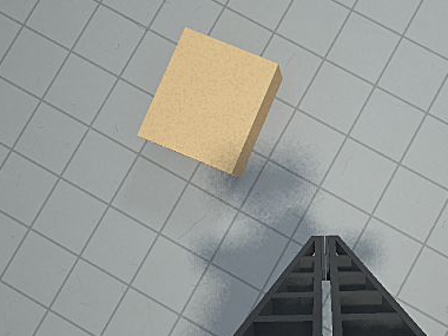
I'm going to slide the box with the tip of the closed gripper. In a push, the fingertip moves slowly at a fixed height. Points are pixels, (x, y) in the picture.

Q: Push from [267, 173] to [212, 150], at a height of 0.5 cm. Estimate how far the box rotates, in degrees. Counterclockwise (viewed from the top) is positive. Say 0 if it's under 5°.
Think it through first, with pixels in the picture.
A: In the picture, it goes mostly left.
The center of mass is at [213, 105]. Projected to the push's height, it's at [217, 109].
The push's line passes below the center of mass.
Pushing left, below the center of mass, turns it clockwise.
Answer: -25
